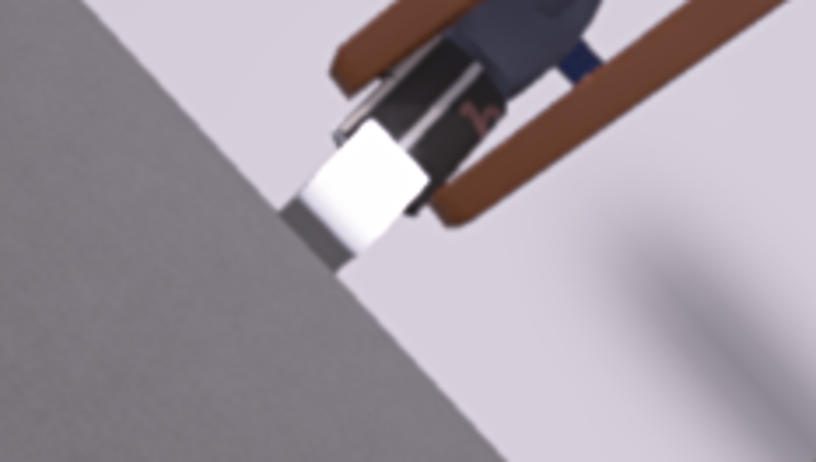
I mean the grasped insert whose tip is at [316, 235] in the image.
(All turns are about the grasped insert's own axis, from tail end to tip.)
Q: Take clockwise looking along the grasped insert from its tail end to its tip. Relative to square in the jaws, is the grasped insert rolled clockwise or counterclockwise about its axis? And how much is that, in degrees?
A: 1 degree clockwise
